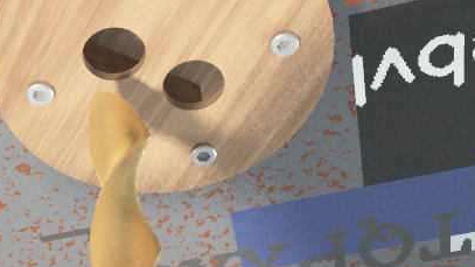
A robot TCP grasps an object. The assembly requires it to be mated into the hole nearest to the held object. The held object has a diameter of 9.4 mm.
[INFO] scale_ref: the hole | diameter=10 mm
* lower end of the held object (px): (118, 109)
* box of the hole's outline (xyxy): [82, 27, 145, 80]
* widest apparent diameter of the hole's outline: 63 px
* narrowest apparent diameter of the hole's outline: 53 px
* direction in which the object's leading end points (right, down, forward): [0.00, -0.68, 0.73]
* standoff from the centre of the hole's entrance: 8.2 mm
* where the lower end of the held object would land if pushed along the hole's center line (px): (116, 78)
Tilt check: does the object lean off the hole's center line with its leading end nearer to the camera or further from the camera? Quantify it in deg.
0°
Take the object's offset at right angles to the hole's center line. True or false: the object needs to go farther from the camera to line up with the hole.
False
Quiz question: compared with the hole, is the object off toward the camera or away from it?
Away from it
